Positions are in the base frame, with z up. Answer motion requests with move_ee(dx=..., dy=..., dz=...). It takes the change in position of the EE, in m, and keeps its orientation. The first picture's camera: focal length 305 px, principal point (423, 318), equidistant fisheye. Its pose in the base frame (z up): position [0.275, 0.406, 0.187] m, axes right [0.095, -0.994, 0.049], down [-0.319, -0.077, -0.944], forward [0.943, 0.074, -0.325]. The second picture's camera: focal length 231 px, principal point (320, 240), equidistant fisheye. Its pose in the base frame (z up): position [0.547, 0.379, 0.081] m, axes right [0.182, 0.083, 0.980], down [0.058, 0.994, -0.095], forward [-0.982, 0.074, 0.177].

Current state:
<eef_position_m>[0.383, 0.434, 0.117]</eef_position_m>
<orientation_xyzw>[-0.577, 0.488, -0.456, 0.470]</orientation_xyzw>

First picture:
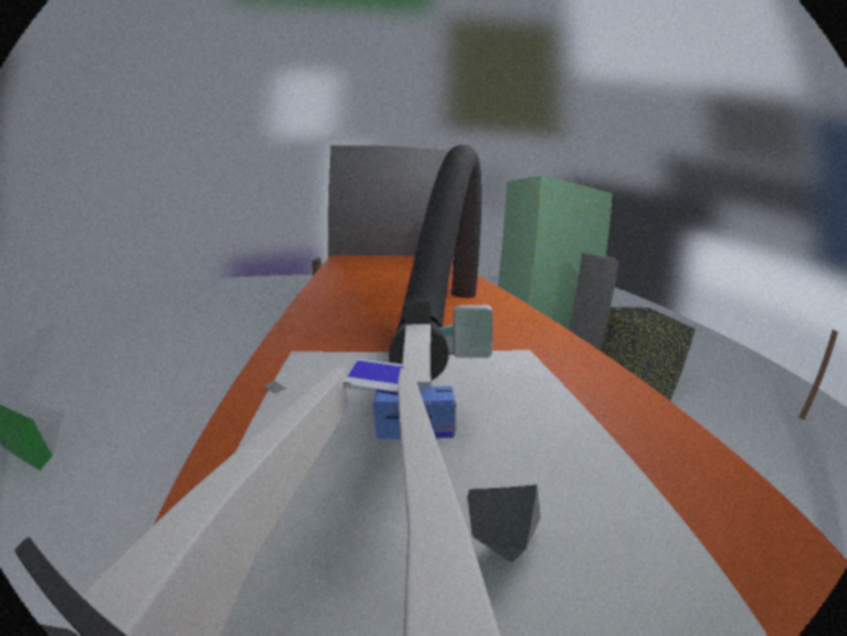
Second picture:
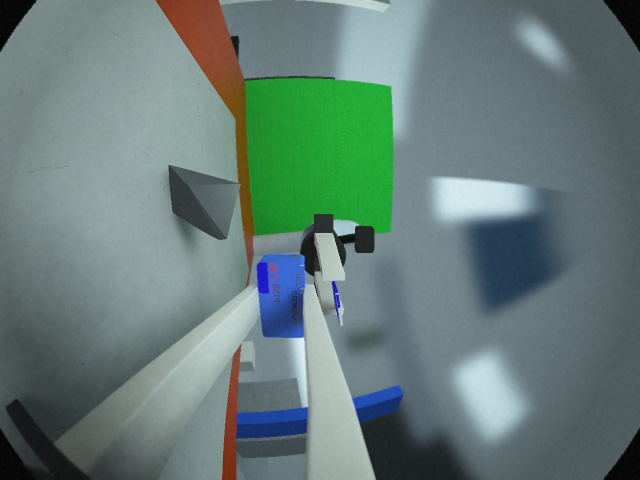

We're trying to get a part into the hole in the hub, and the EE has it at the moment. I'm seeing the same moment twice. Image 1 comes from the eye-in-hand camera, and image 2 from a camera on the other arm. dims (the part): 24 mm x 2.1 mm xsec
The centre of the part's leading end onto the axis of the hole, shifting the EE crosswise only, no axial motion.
move_ee(dx=-0.003, dy=-0.015, dz=-0.030)
